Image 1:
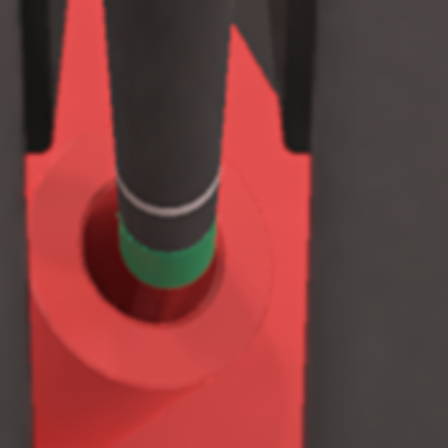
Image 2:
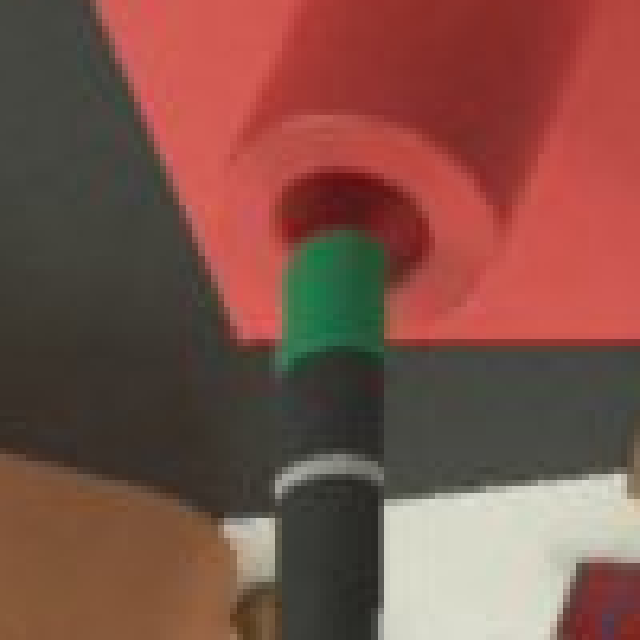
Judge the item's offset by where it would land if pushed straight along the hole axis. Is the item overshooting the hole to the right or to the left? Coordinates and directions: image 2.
left
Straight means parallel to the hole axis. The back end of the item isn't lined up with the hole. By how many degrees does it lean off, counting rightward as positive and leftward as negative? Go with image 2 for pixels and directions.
+20.3°
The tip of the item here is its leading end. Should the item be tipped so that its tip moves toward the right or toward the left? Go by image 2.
Its tip should move toward the right.
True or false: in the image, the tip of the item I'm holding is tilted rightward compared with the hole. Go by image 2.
False
